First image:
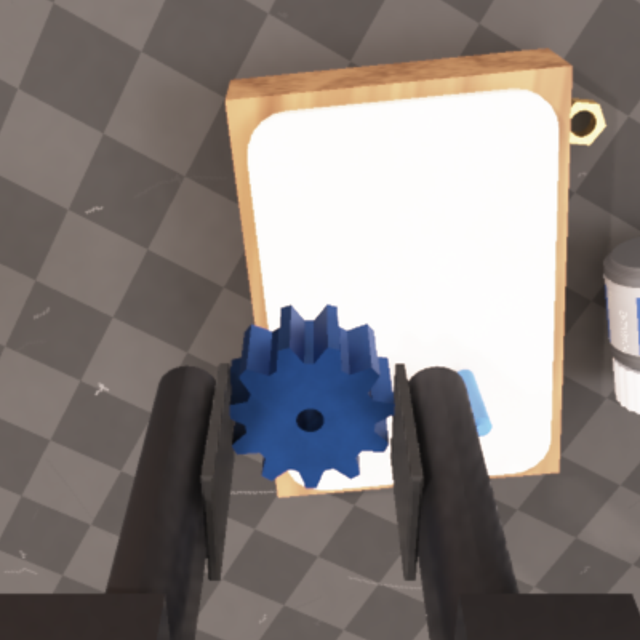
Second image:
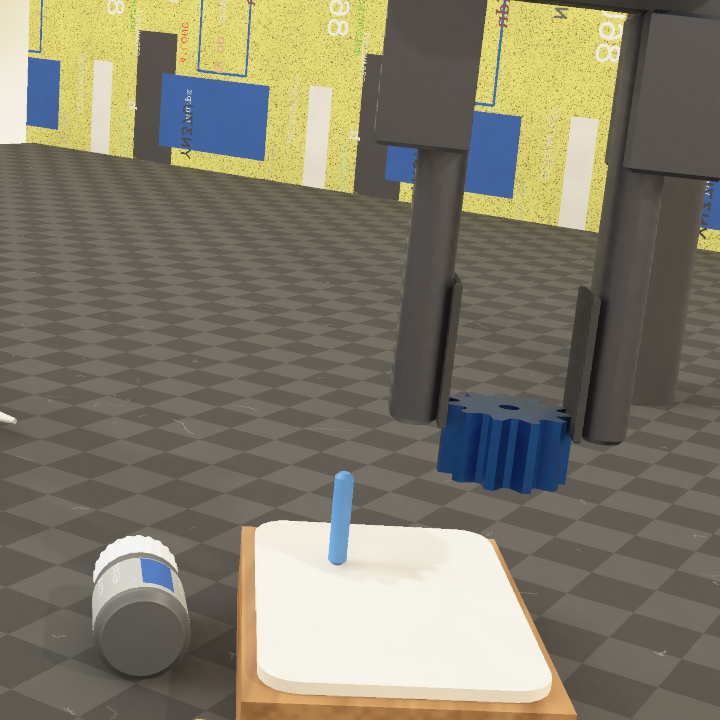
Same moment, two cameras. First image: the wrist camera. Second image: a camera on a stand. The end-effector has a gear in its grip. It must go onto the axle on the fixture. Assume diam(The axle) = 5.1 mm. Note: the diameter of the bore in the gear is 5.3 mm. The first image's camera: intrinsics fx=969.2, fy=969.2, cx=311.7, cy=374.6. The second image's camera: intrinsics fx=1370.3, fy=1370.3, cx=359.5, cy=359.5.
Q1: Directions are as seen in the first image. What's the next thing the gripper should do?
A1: Swing the gear's tail end 3 degrees nearer to the camera, pivoting on its leading end. Shift the gear 33.5 mm to the right and 28.0 mm further from the camera. Then guide it straight on.
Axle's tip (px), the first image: (482, 430)
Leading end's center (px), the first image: (310, 372)
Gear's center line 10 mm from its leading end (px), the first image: (310, 399)
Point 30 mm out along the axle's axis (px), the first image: (509, 509)
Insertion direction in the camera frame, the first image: [-0.02, -0.47, 0.88]
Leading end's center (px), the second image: (500, 474)
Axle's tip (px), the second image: (344, 472)
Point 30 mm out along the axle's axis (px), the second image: (354, 364)
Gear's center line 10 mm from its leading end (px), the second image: (505, 436)
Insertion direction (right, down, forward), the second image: [-0.09, 0.97, 0.24]
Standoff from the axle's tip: 9.9 mm
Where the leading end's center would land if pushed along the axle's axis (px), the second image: (495, 511)
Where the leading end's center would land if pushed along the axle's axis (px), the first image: (309, 351)
